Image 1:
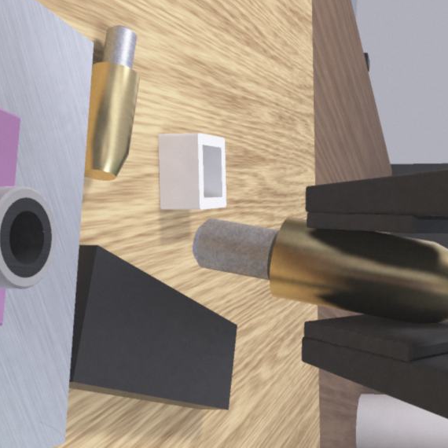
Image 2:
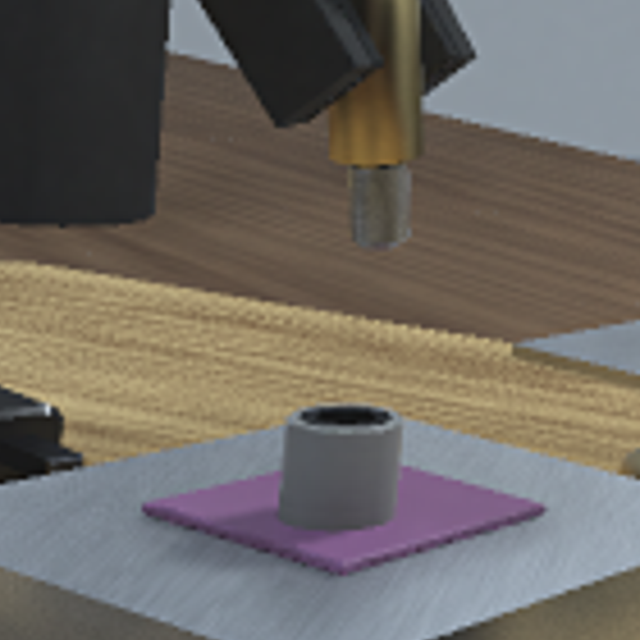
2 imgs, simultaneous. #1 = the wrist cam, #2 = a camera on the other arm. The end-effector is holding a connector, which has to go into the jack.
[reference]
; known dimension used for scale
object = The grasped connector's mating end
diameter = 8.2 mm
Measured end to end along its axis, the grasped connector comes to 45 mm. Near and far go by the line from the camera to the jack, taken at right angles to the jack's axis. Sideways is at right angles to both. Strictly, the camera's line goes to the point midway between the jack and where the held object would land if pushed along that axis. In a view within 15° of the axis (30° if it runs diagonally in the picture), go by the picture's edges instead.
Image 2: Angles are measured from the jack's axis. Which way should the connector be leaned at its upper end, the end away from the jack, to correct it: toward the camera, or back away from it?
Back away from it
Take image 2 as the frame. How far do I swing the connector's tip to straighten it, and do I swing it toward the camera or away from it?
8°, toward the camera
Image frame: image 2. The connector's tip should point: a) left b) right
a
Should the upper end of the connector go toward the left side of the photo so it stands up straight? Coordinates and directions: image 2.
No
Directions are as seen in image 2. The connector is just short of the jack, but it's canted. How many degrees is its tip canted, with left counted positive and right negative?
-7°
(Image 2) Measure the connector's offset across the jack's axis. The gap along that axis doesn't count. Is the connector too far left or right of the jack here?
right
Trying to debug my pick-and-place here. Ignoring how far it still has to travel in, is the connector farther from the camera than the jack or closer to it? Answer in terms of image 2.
Closer
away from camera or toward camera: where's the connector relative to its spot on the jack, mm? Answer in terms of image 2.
toward camera, 3.2 mm
